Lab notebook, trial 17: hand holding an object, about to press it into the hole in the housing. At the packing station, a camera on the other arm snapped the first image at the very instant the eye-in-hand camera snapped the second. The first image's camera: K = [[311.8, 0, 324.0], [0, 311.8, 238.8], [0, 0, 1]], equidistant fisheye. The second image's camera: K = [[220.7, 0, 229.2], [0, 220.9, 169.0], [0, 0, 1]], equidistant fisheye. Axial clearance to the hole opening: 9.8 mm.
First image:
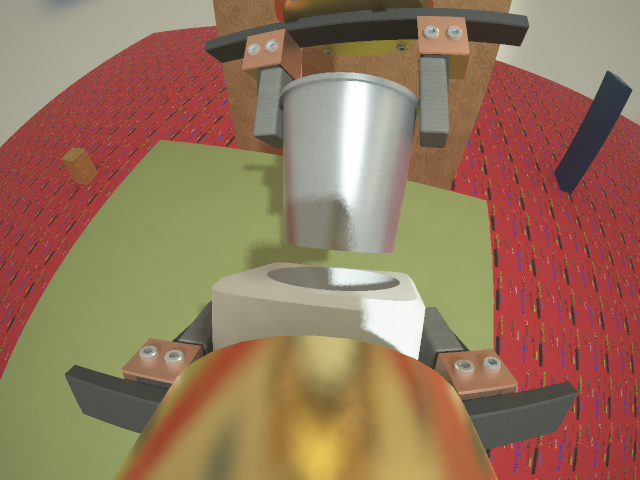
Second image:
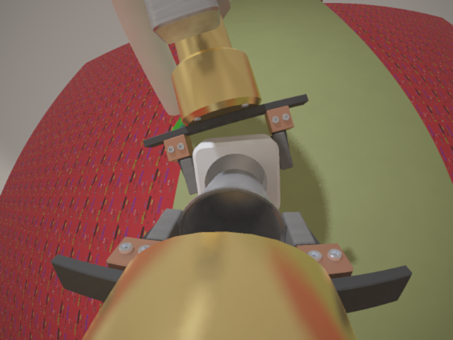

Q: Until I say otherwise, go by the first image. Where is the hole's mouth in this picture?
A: (333, 276)
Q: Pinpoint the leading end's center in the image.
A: (338, 246)
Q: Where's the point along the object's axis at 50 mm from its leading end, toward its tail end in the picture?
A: (350, 104)
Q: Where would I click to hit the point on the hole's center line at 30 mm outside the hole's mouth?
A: (339, 184)
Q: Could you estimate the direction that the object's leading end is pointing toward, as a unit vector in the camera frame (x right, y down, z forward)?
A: [-0.08, 1.00, 0.05]
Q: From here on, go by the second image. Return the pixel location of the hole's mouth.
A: (235, 184)
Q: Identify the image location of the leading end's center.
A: (235, 196)
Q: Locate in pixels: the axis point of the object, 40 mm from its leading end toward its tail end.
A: (232, 228)
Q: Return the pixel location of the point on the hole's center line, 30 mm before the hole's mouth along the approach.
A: (235, 202)
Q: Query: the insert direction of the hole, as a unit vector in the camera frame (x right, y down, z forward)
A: [0.04, -0.28, 0.96]
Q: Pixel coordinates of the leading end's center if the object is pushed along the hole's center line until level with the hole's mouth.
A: (235, 190)
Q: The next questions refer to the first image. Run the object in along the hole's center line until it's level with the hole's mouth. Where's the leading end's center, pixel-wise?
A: (337, 274)
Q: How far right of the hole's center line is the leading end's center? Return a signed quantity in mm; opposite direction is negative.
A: 1.1
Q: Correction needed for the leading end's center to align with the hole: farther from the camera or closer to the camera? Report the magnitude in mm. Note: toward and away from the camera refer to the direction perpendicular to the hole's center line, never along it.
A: Closer, 4.4 mm
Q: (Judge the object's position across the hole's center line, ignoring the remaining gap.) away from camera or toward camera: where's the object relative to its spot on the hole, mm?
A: away from camera, 4.4 mm
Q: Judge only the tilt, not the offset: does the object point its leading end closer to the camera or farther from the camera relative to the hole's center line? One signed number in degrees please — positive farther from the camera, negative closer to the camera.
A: 0
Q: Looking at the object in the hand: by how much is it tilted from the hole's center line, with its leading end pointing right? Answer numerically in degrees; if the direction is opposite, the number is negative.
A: -1
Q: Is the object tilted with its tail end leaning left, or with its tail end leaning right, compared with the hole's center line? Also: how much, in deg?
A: Right, 1 degree
